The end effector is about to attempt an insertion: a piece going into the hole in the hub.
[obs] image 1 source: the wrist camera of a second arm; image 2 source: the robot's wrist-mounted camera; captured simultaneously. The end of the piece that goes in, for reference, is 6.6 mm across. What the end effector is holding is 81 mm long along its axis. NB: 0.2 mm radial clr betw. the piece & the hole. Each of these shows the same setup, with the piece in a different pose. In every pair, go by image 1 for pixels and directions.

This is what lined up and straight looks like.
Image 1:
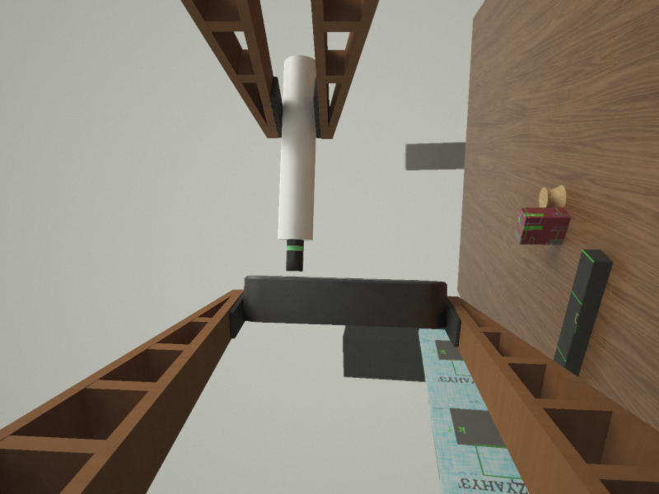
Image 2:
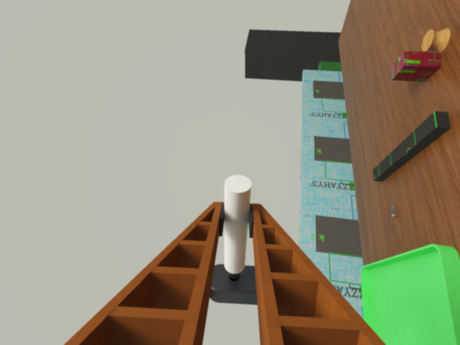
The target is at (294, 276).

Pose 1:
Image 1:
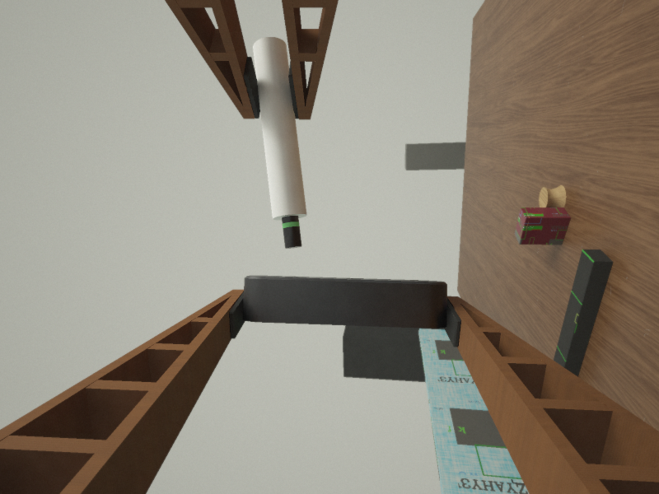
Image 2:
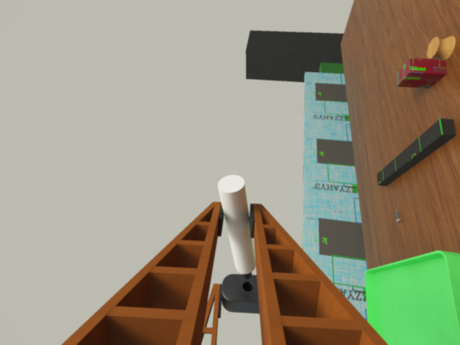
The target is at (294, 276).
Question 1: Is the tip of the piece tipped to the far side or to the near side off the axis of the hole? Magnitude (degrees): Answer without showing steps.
Near side, 1.2°

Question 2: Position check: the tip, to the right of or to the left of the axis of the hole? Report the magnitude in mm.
Left, 0.6 mm

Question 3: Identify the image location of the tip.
(293, 247)

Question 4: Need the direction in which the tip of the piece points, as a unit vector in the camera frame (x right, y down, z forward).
[0.12, 0.99, -0.06]

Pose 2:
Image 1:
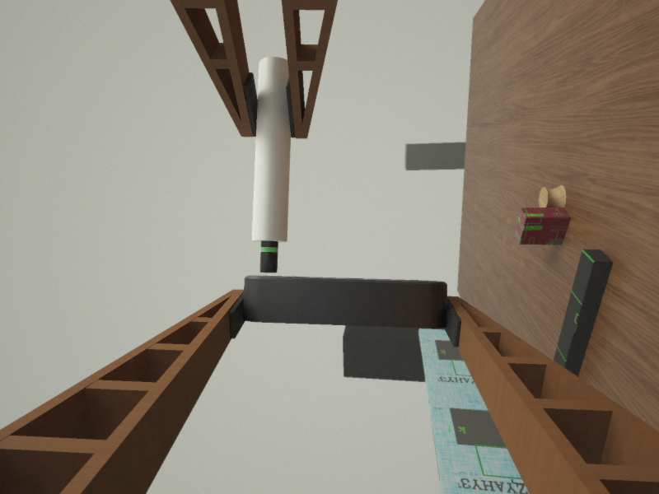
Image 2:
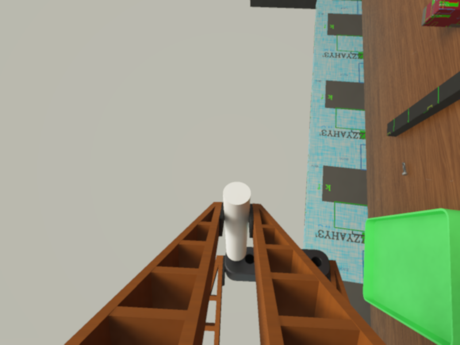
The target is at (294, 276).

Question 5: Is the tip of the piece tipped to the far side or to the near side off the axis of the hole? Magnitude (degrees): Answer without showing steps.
0.0°

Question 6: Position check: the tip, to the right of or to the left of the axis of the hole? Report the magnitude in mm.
Left, 9.8 mm

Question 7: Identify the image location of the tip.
(268, 272)

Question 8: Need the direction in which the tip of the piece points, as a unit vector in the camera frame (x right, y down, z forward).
[-0.03, 1.00, -0.05]

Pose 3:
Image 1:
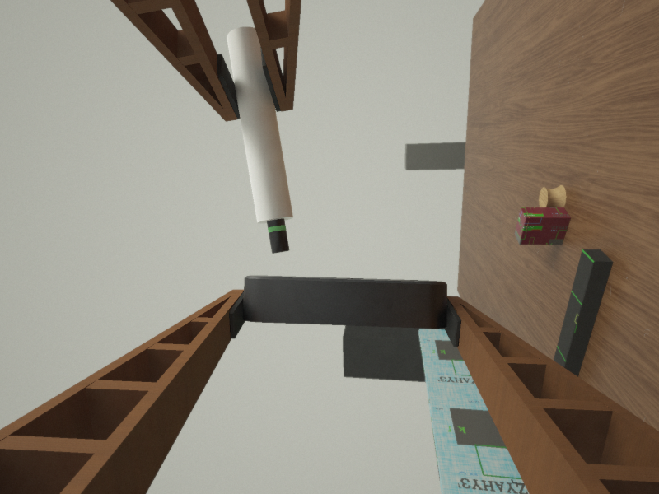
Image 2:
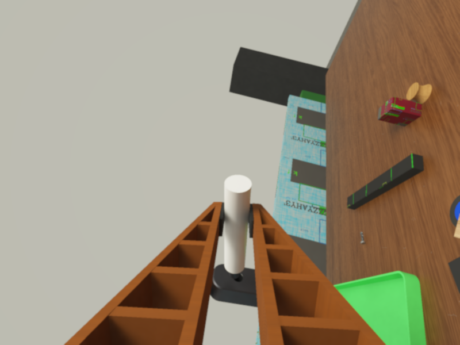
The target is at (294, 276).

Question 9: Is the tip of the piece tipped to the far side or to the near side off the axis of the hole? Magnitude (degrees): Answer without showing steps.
Far side, 1.3°

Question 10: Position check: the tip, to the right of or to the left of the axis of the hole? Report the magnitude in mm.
Left, 5.3 mm

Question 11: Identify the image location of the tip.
(280, 252)

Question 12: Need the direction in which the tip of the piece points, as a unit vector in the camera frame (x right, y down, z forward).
[0.16, 0.99, -0.01]
